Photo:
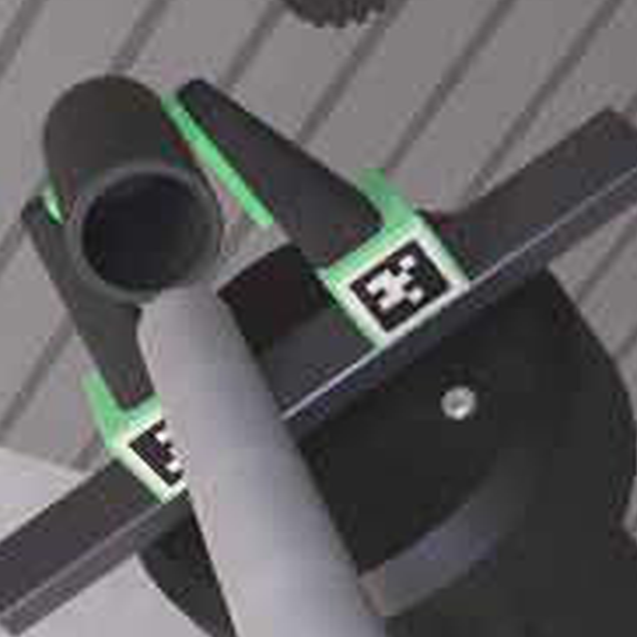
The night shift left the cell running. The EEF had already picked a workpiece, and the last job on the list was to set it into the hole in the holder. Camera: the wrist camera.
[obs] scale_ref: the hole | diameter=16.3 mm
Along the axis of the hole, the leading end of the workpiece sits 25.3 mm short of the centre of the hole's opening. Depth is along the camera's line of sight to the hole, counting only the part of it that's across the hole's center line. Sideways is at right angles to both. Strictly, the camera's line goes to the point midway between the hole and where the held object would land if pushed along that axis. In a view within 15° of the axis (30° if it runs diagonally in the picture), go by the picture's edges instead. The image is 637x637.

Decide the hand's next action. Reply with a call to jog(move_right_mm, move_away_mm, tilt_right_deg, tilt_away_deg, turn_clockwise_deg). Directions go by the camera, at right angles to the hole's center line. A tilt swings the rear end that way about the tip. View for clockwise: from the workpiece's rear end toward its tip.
jog(0.0, 0.0, 0, 0, 0)
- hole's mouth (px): (146, 233)
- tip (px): (185, 330)
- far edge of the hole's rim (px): (168, 287)
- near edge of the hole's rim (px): (123, 178)
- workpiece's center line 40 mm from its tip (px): (284, 570)
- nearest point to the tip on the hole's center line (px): (185, 330)
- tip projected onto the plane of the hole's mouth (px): (146, 233)
